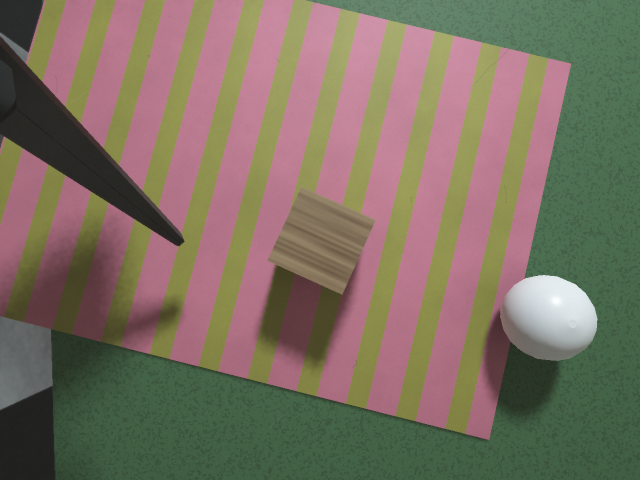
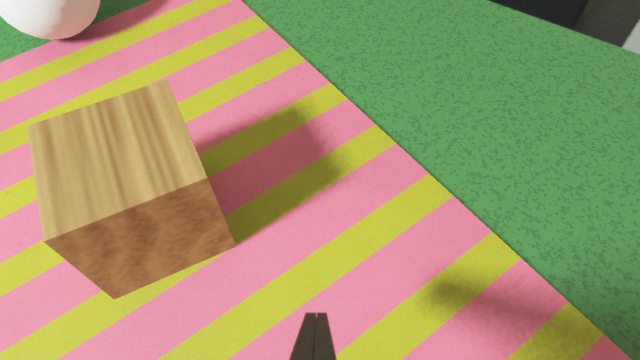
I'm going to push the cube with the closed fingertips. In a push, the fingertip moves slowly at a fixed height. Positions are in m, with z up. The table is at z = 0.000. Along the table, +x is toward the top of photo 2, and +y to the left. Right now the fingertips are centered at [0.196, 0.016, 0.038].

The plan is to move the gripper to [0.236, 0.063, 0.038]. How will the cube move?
It slides along with almost no turn.

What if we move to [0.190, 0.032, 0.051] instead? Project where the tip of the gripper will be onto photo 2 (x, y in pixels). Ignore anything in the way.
[235, 340]

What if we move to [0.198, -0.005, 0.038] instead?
[402, 317]
